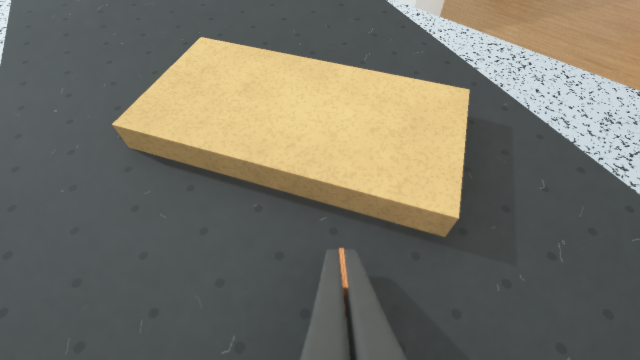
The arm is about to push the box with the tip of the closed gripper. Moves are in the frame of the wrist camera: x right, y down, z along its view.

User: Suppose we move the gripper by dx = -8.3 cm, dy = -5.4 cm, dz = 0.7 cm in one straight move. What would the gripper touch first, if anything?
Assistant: Nothing
